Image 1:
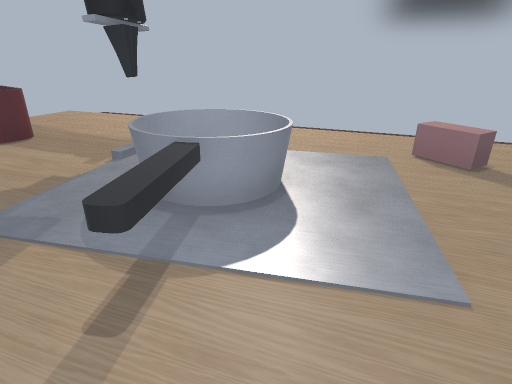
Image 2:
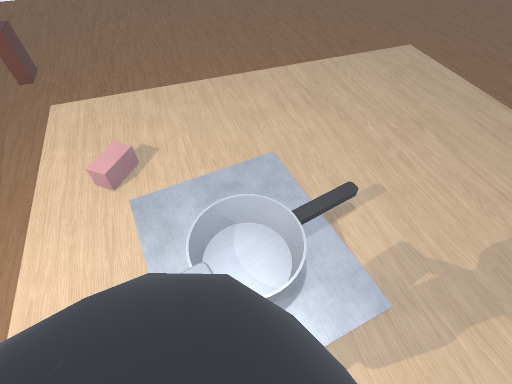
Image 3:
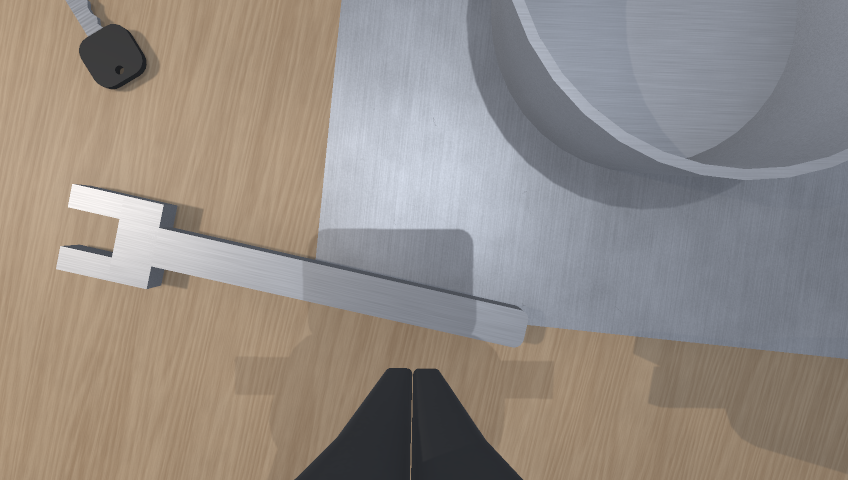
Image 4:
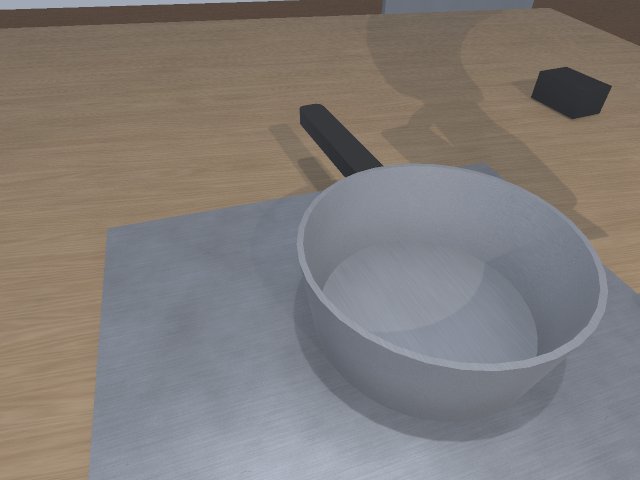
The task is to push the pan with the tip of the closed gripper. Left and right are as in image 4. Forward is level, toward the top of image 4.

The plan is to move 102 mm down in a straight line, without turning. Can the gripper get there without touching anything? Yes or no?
No
